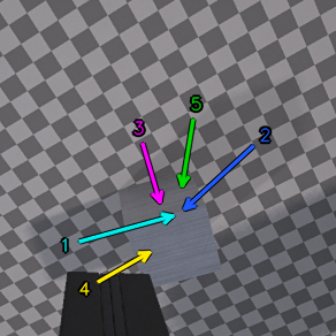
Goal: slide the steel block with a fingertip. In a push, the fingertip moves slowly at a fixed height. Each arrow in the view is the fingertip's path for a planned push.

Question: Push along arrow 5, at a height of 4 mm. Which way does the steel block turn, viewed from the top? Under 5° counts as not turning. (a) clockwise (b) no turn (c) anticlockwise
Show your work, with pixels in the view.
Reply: The push goes from [193, 120] to [182, 185].
In the view, it goes mostly down.
The center of mass is at [167, 228]. Projected to the push's height, it's at [163, 214].
The push's line passes right of the center of mass.
Pushing down, right of the center of mass, turns it clockwise.
Answer: a
